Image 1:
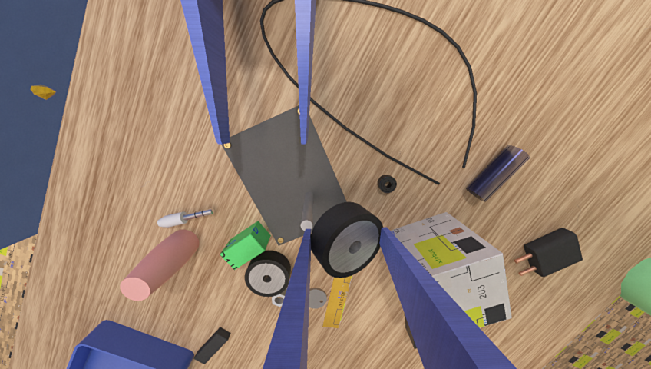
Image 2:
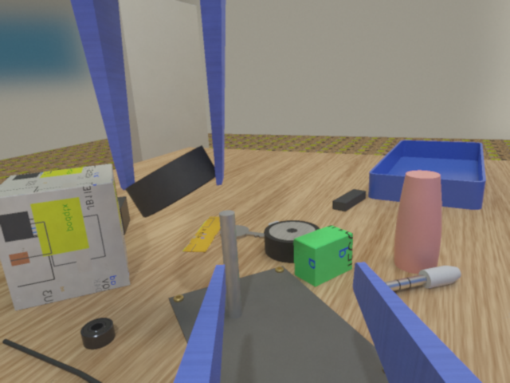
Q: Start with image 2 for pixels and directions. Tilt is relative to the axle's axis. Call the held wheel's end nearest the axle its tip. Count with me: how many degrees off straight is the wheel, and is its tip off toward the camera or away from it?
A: 12 degrees, toward the camera.

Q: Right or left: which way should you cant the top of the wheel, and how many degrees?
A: Right, 25 degrees

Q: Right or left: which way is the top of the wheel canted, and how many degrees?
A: Left, 25 degrees

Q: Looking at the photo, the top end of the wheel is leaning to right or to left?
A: left

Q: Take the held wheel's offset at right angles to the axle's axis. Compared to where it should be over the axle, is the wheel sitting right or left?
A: left

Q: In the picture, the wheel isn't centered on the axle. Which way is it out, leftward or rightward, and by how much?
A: Leftward, 23.0 mm

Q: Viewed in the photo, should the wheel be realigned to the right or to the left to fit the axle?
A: Right
